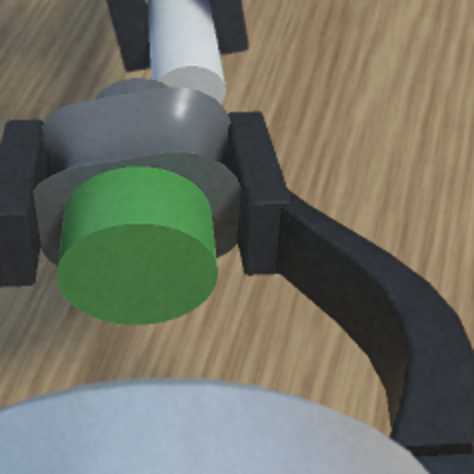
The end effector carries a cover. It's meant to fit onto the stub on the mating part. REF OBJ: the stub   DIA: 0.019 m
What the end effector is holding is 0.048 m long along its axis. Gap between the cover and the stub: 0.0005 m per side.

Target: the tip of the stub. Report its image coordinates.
[189, 94]

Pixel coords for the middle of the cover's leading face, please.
[138, 115]

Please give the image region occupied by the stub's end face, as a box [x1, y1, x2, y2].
[153, 66, 225, 120]

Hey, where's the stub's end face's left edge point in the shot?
[153, 97]

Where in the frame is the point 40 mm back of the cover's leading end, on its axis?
[137, 243]

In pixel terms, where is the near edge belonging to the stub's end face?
[188, 66]

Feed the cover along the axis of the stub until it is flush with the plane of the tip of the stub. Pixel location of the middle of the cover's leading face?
[137, 98]

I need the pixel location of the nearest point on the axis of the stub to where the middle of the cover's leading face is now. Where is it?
[191, 110]

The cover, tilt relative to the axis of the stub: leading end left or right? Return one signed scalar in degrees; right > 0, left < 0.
1

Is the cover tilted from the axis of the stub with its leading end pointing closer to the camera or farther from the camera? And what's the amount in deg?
farther, 3°

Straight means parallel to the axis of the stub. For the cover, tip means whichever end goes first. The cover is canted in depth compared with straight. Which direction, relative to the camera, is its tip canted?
Away from the camera
